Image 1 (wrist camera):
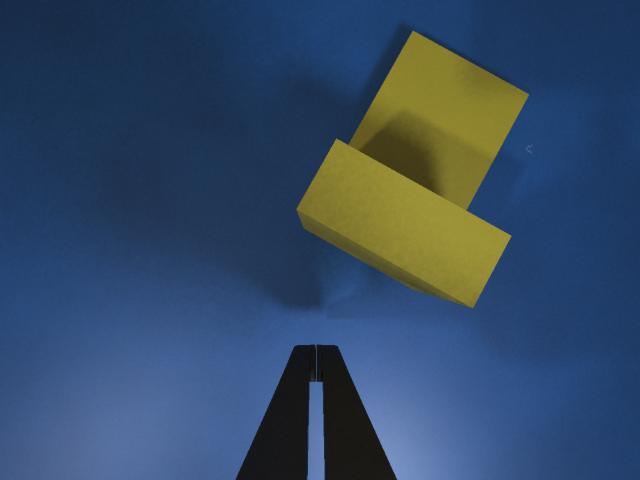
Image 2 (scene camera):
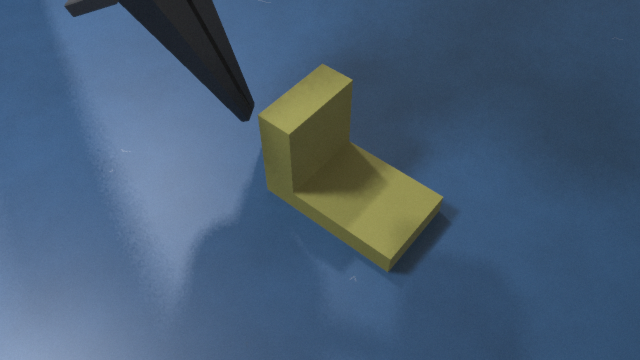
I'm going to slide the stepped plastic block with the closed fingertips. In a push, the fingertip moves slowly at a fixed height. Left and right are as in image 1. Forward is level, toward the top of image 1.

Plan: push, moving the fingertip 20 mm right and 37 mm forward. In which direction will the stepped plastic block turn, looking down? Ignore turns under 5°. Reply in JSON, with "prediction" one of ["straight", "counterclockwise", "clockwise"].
{"prediction": "straight"}

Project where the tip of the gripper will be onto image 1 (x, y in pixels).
[374, 241]

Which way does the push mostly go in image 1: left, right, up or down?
up

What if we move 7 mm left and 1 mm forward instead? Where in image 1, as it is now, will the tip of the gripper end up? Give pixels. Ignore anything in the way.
[296, 347]
